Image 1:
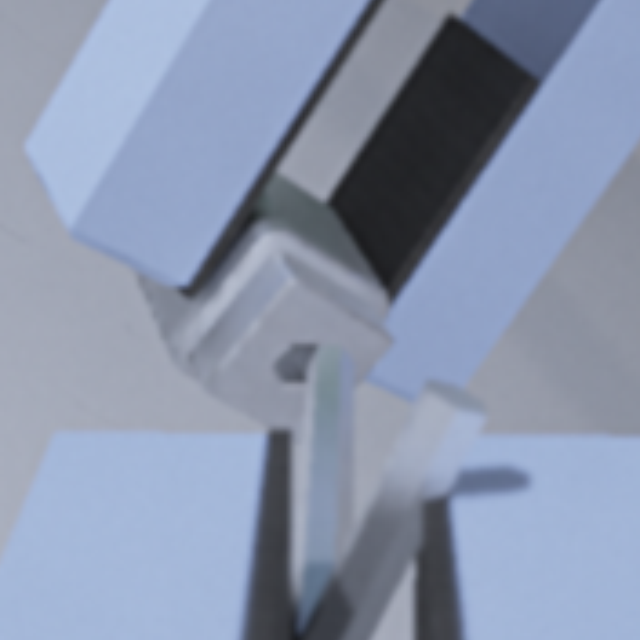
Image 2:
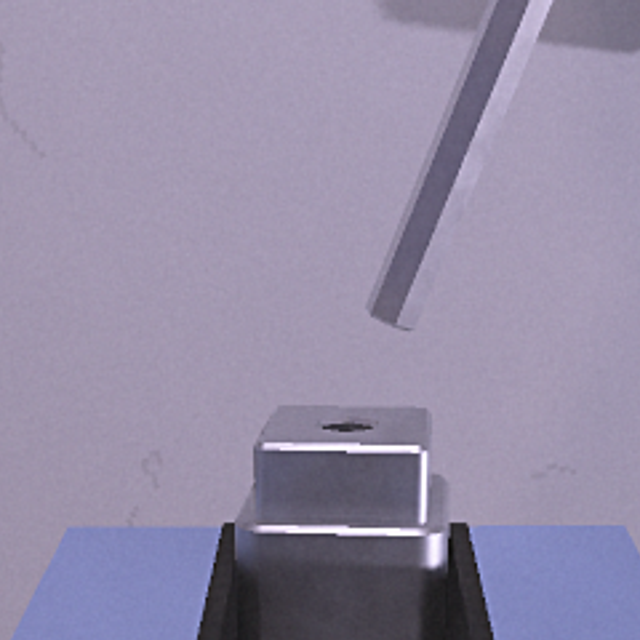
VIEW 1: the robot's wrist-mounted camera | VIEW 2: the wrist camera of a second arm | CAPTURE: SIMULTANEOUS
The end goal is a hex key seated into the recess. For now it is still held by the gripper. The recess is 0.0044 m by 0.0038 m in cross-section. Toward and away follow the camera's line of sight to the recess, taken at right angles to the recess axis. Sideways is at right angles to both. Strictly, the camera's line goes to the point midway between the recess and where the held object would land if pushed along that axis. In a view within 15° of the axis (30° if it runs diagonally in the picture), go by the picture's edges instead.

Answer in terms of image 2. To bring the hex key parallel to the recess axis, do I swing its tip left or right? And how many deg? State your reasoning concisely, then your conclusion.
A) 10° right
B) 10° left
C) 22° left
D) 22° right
Tip at [388, 321]
20 mm back along its center line: [509, 28]
If it were straight, that would be at [393, 4]
The difference has a component of 116.2 px right
At about 15.68 px/mm, that's 116.2 / 15.68 = 7.4 mm
Its back end leans asin(7.4 / 20) = 22° that way, so its tip points left
Answer: D
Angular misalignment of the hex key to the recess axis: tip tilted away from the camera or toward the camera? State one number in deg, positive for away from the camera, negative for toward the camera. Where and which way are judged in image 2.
0
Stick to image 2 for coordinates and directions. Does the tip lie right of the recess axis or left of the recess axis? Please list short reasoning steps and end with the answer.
Tip at [388, 321], recess at [347, 424]
Gap along the axis ≈ 8.3 mm
Pushed straight in, it lands at [386, 438]
Its miss has a component of 39.2 px right
Scale that way ≈ 13.62 px/mm
Offset = 39.2 / 13.62 = 2.9 mm
Answer: Right
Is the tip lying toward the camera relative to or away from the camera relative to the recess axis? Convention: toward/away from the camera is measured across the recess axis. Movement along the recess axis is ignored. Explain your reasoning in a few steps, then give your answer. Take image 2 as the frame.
Image 2: tip at [388, 321], recess at [347, 424]
Image 1: tip at [331, 364], recess at [300, 366]
Let g be the gap along the axis, d the offset away from image 2's camera, and s the offset to the right in image 2
s ≈ 2.9 mm
In image 2 it looks 7.0 mm out along the axis: 0.97 g + 0.23 d = 7.0
In image 1 it looks 2.4 mm across the axis (right is positive): -0.87 d - 0.5 s = 2.4
Solving: g = 8.3 mm, d = -4.4 mm
Answer: Toward
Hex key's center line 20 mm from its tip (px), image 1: [327, 456]
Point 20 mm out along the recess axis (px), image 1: [369, 496]
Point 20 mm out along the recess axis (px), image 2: [349, 140]
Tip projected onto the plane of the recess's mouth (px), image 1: [304, 314]
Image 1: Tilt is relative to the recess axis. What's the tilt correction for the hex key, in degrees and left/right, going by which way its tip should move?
10° left
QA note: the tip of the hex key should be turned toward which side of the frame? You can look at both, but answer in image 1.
Left
